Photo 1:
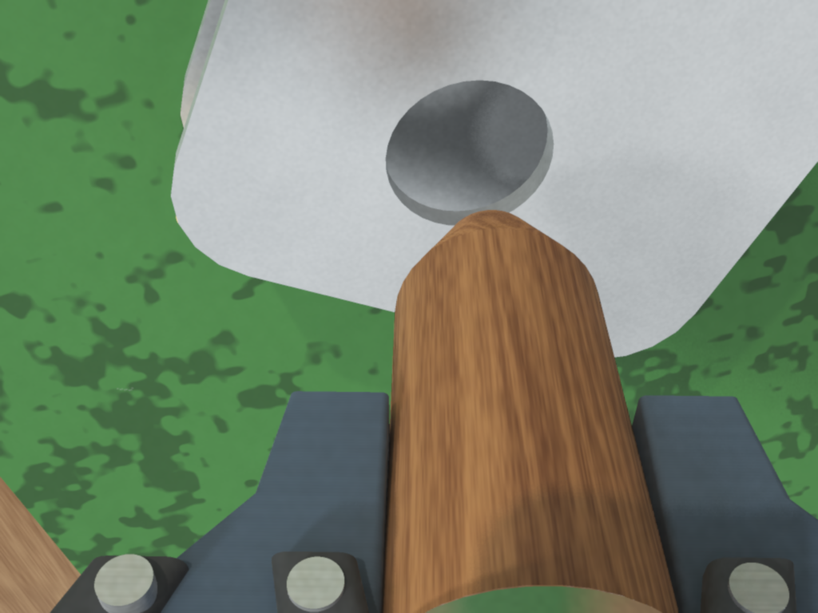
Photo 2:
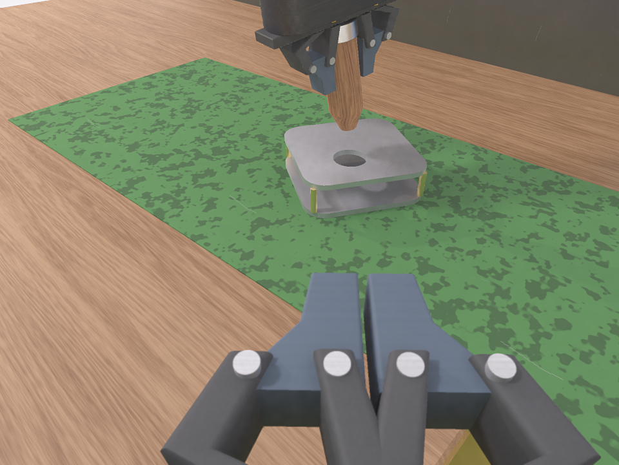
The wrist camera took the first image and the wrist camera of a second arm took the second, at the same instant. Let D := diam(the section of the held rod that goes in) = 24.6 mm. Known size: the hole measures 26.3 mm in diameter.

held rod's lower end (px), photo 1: (490,249)
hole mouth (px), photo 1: (470,157)
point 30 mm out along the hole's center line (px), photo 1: (508,281)
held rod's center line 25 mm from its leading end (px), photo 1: (502,371)
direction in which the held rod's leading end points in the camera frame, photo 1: [0.01, -0.59, 0.80]
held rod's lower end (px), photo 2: (348,127)
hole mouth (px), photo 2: (349,157)
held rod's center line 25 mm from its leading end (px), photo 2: (344,94)
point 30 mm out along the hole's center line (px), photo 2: (352,121)
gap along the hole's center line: 25.5 mm
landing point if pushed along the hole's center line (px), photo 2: (346,157)
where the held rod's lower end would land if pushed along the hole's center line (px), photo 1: (459,146)
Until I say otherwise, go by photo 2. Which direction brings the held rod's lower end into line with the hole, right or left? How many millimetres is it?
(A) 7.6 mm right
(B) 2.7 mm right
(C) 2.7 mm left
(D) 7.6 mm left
B
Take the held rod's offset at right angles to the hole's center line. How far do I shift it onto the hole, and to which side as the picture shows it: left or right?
2.7 mm to the right
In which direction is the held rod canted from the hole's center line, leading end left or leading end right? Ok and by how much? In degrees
right, 9.2 degrees
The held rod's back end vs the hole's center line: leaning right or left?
left
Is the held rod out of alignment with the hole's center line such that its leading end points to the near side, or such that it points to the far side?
far side
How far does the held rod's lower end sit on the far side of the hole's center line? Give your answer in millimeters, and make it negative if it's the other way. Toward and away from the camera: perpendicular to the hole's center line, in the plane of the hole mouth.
0.3
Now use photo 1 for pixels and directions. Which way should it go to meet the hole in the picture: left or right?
Right
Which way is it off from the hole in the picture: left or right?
Left
